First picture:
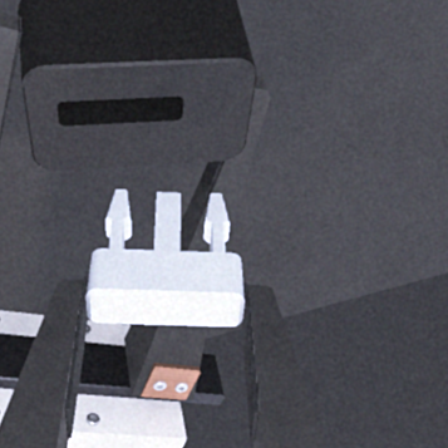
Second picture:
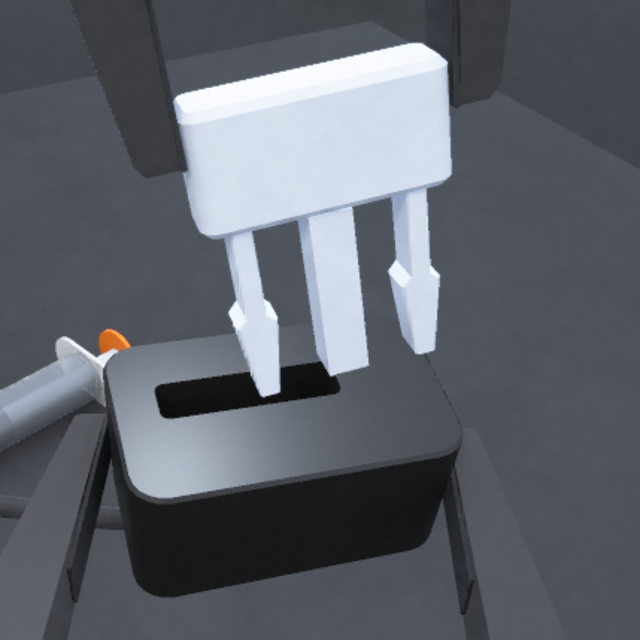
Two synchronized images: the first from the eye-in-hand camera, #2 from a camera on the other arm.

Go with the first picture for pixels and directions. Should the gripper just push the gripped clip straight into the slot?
No. Swing the gripped clip's rear end 7° right and 16° to the far side, pivoting on its leading end. Move the gripped clip 8 mm left and 15 mm to the near side. Then push it straight in.
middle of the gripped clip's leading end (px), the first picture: (168, 202)
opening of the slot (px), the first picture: (121, 111)
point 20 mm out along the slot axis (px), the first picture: (130, 173)
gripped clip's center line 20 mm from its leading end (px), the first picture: (167, 252)
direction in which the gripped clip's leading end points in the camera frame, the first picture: [-0.02, -0.69, 0.73]
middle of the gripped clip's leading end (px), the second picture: (342, 362)
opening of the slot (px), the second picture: (248, 389)
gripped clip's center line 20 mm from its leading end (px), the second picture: (326, 233)
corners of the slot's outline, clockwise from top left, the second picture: (152, 385), (329, 360), (343, 393), (161, 420)
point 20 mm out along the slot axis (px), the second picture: (255, 296)
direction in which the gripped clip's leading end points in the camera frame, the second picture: [0.13, 0.78, 0.61]
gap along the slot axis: 18 mm
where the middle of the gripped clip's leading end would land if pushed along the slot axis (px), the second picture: (328, 441)
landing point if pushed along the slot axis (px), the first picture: (159, 149)
